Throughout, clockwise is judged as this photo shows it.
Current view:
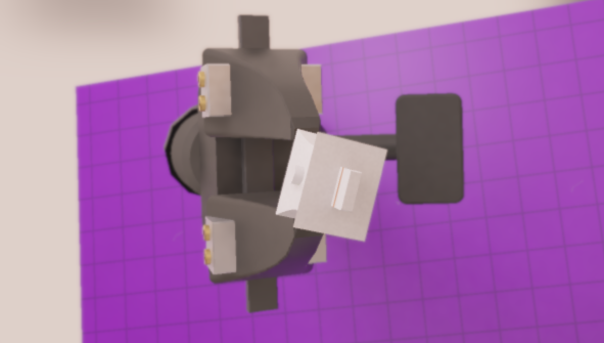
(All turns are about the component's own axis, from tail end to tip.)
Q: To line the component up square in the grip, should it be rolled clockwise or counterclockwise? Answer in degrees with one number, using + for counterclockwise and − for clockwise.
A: +16
